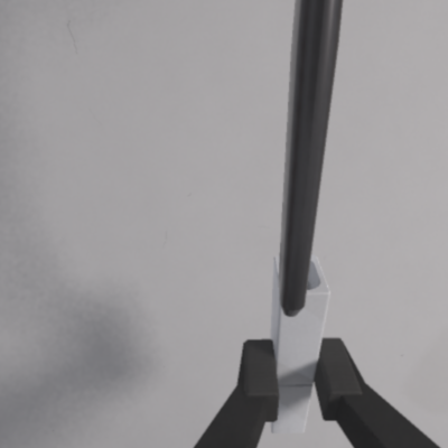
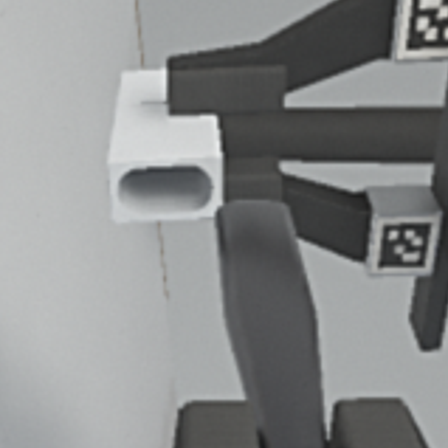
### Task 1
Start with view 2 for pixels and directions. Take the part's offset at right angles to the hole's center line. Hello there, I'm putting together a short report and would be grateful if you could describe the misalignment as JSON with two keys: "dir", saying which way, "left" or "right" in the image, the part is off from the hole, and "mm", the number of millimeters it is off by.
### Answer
{"dir": "right", "mm": 18.0}

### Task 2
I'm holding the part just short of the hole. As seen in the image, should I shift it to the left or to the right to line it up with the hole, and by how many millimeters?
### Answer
To the left, 18.0 mm

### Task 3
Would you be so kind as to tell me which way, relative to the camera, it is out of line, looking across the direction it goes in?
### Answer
Away from the camera

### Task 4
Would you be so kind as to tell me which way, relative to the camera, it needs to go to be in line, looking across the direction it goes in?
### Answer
Toward the camera
